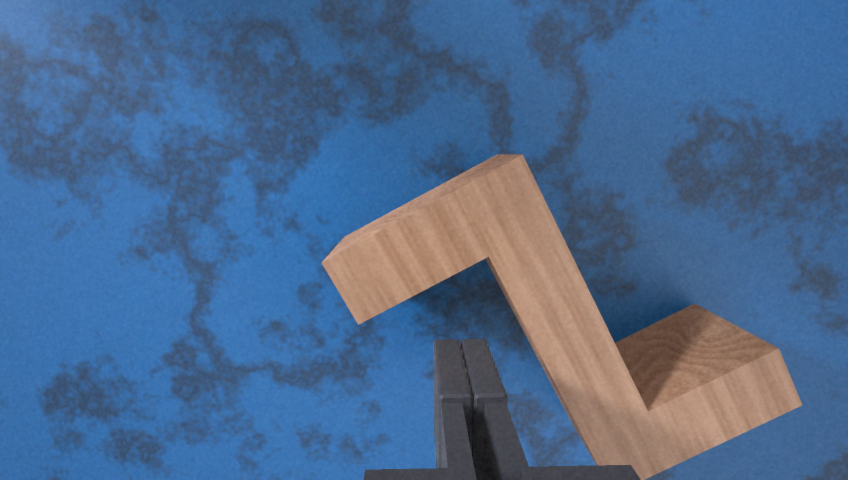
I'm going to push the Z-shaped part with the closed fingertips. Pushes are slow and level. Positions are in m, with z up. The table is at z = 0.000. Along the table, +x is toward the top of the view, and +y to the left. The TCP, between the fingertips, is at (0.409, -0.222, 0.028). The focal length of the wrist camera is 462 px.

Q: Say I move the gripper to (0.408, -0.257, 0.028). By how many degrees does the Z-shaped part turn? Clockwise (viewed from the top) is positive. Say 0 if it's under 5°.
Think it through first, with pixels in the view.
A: The push goes from (459, 387) to (603, 391).
In the view, it goes mostly right.
The center of mass is at (550, 312). Projected to the push's height, it's at (564, 328).
The push's line passes below the center of mass.
Pushing right, below the center of mass, turns it counterclockwise.
Answer: -6

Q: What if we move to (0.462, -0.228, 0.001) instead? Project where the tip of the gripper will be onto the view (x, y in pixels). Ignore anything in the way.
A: (475, 165)

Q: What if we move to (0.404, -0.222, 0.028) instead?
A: (459, 407)

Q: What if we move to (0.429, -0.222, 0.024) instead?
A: (459, 302)
